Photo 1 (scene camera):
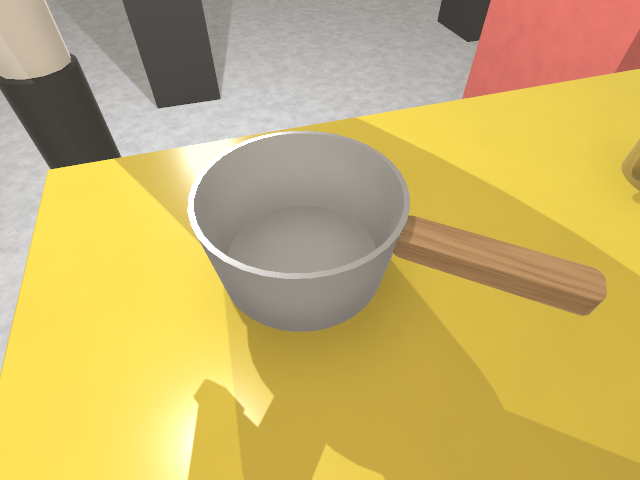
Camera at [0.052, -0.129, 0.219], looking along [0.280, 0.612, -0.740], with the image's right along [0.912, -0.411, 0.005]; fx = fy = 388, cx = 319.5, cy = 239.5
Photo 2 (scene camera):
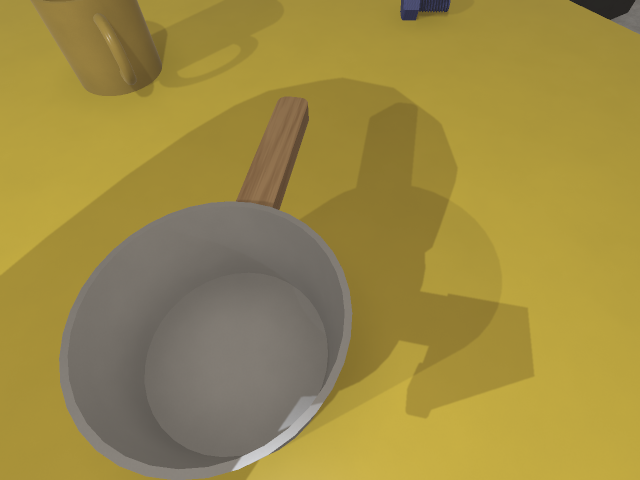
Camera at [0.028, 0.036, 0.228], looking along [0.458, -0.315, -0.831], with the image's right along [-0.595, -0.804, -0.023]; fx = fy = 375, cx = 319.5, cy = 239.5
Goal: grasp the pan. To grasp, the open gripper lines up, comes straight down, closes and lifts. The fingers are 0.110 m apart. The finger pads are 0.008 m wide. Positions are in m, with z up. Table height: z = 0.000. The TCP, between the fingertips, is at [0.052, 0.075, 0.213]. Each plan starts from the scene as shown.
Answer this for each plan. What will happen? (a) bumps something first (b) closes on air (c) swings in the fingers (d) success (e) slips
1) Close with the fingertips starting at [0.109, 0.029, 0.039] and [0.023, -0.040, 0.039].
d
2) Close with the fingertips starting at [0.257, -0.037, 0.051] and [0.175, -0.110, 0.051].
c
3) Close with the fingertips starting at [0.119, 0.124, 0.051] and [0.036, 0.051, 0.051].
e
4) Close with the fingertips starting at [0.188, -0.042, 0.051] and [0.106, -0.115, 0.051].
a
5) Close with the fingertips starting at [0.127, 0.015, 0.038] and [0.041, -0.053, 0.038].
c
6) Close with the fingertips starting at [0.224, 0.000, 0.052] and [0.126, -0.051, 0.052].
c
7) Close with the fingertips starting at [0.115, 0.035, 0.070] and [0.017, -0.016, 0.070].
b
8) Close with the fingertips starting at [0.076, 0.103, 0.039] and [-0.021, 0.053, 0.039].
b
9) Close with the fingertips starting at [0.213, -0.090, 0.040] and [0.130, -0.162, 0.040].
a
